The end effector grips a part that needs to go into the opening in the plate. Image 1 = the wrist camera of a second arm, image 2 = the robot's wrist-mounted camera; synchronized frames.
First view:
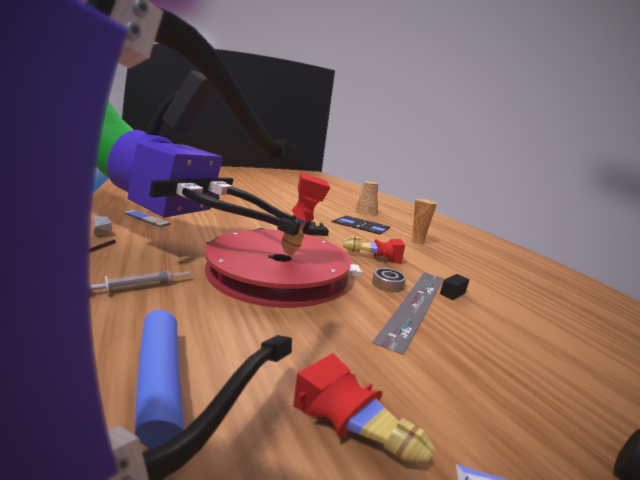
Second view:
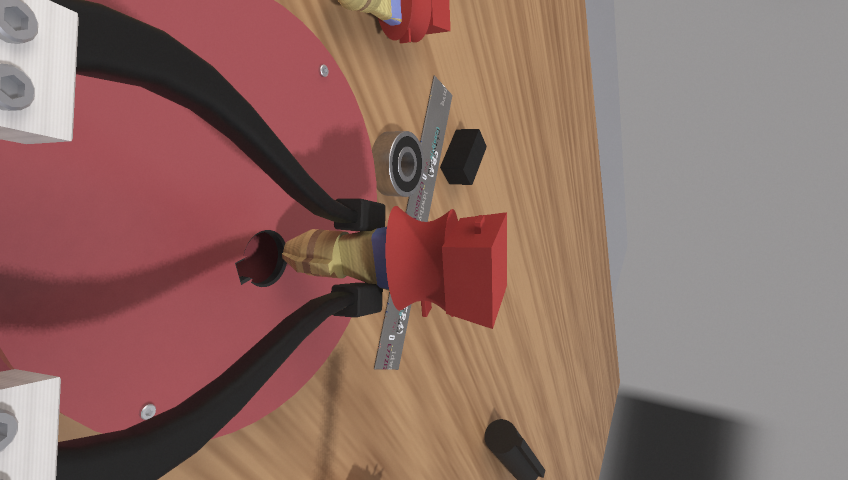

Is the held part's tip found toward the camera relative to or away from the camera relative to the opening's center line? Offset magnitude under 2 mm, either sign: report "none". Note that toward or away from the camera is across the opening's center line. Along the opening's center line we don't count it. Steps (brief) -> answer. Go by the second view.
The second view: tip at (289, 250), opening at (266, 258)
The first view: tip at (289, 253), opening at (281, 257)
Let g be the gap along the axis, d the offset away from the second view's camera, and s the offset downward in the second view
s ≈ -3.7 mm
In the second view it looks 6.4 mm out along the axis: 0.68 g + 0.73 d + 0.01 s = 6.4
In the first view it looks 4.1 mm out along the axis: 0.93 g - 0.18 d - 0.32 s = 4.1
Solving: g = 4.1 mm, d = 5.0 mm
=> Away
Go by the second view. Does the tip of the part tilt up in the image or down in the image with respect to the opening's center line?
Down
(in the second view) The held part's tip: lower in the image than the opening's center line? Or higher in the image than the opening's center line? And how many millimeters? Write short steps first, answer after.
Tip at (289, 250), opening at (266, 258)
Gap along the axis ≈ 4.1 mm
Pushed straight in, it lands at (280, 248)
Its miss has a component of 11.5 px up in the image
Scale that way ≈ 3.14 px/mm
Offset = 11.5 / 3.14 = 3.7 mm
=> Higher, 3.7 mm
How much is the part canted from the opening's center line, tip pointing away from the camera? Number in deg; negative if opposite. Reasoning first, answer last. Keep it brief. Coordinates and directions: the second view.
If it were straight, the part would be seen about 45° from end-on
It's seen about 57° from end-on
Its tail end leans 57 - 45 = 12° away from the camera, so its tip points toward the camera
=> -12
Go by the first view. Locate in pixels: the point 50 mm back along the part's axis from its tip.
(307, 199)
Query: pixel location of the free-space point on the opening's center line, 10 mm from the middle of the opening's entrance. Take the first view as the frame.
(282, 246)
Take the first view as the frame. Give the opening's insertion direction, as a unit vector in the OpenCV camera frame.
[-0.13, 0.94, 0.30]
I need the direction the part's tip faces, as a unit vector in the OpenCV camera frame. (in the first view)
[-0.33, 0.88, 0.33]
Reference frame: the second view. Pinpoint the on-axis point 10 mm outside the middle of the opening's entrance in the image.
(289, 262)
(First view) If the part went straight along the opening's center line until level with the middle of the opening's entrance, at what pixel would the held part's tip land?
(288, 258)
